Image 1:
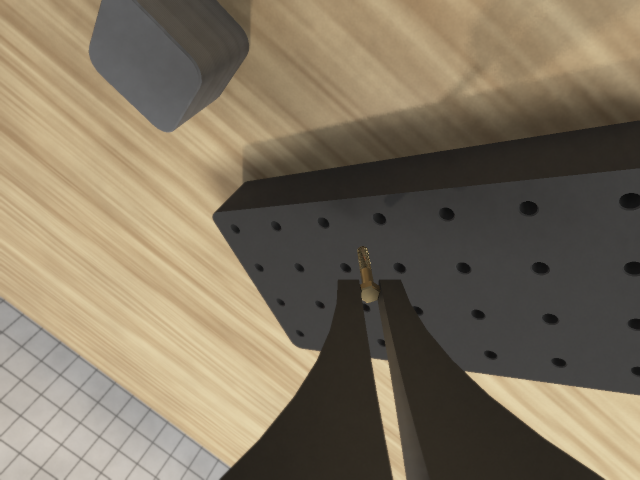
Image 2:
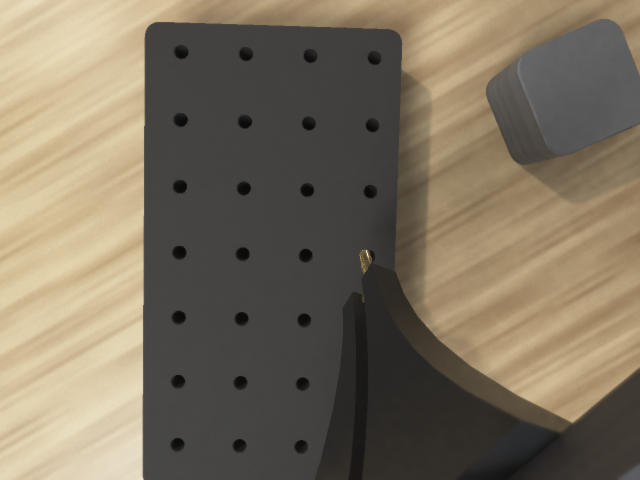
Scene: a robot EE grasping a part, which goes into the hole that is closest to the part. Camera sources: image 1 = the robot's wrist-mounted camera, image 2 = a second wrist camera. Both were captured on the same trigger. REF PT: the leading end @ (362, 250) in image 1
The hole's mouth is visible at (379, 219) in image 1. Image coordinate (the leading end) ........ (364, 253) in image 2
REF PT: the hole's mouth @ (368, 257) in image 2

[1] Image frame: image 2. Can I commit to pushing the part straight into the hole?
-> Not yet. Swing the part's back end 29° toward the top of the picture, pivoting on its leading end. Shift the part 2 mm right and 2 mm toward the bottom of the picture. Then guide it straight in.
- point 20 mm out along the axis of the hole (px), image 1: (351, 266)
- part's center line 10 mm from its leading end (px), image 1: (366, 272)
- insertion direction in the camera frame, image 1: [0.43, -0.63, 0.64]
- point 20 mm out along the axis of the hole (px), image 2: (378, 264)
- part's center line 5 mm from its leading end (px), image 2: (366, 264)
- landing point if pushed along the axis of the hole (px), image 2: (360, 250)
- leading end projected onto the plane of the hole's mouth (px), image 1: (376, 226)
